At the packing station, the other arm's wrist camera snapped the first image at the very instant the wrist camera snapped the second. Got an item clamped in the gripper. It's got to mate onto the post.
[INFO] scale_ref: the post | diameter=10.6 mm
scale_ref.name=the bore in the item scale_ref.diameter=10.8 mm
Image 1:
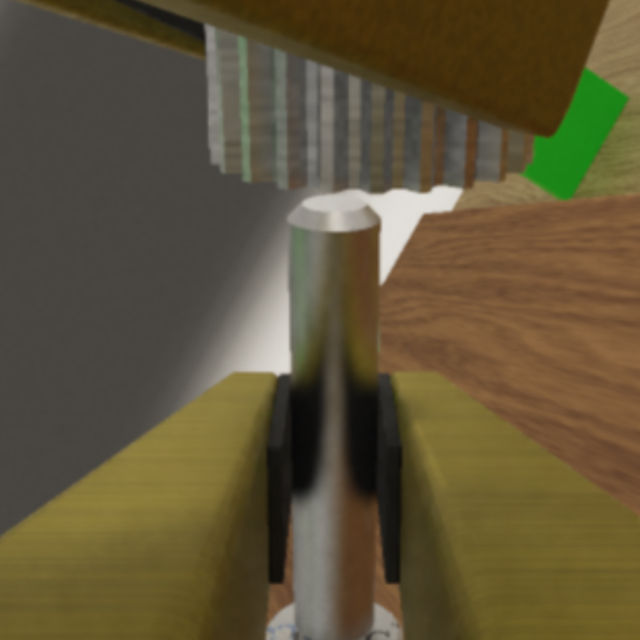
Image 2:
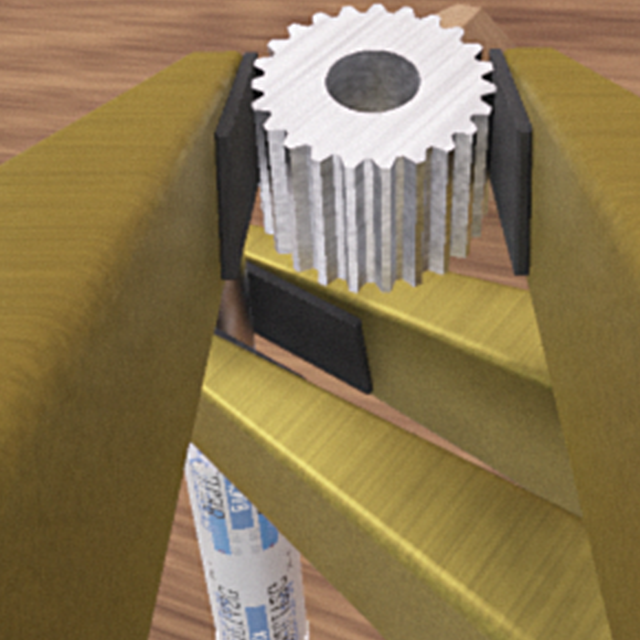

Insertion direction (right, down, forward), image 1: [0.00, 0.91, 0.42]
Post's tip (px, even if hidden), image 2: (197, 183)
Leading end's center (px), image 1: (370, 155)
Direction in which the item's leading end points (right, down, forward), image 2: [0.00, 0.77, 0.64]
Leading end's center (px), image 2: (374, 203)

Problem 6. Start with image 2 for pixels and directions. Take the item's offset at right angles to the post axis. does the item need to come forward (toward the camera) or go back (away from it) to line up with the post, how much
back, 17.6 mm

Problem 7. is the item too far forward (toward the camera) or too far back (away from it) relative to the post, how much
too far forward, 17.6 mm
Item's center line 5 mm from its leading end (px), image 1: (371, 95)
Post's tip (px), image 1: (334, 203)

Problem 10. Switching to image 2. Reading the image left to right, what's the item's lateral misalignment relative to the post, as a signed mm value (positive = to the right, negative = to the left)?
+22.4 mm

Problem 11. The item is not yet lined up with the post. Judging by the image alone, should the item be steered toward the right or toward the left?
Toward the left
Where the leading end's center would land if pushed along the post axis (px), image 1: (369, 285)
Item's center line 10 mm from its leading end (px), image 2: (373, 144)
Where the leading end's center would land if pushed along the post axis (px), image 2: (375, 266)
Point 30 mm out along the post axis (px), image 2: (171, 10)
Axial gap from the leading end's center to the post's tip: 11.6 mm

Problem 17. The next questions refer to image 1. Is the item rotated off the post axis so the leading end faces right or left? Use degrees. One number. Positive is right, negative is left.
0.0
